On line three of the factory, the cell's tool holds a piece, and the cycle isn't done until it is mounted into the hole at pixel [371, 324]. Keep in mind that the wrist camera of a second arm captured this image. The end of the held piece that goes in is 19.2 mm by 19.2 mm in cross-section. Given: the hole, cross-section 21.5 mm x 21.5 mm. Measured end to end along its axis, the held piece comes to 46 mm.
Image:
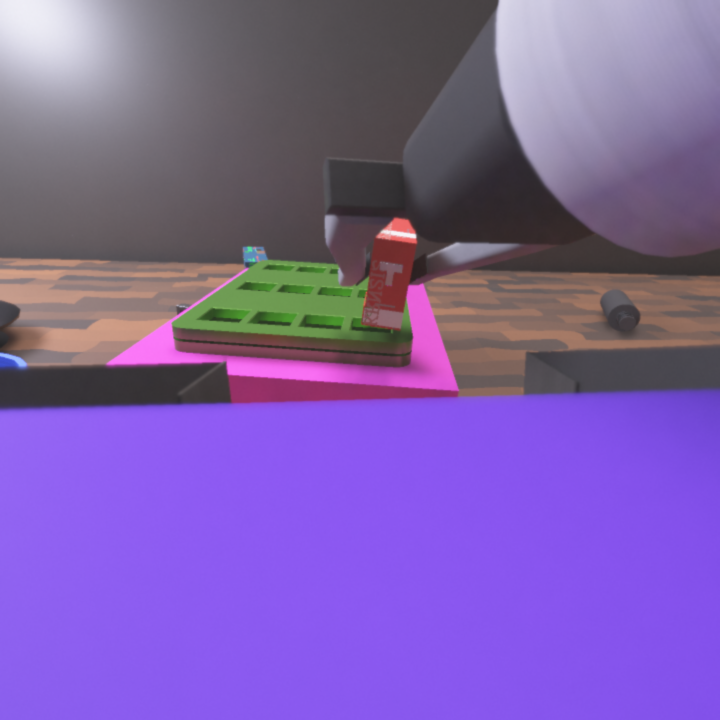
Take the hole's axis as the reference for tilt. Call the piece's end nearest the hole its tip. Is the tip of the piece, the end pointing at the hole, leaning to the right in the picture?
No
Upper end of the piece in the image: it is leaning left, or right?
right
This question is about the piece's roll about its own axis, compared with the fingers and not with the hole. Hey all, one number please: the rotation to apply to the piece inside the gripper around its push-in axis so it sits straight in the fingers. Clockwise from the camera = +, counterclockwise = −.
-19°
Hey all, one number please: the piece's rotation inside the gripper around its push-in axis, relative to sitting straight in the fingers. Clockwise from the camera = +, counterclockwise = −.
19°
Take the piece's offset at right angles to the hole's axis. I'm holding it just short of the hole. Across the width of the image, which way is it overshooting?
To the right.
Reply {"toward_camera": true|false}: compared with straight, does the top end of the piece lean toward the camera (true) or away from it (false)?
{"toward_camera": true}
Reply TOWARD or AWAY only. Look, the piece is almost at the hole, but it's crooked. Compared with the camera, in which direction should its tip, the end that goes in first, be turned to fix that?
TOWARD
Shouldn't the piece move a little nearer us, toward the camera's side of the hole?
No
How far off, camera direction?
9.1 mm too close to the camera.
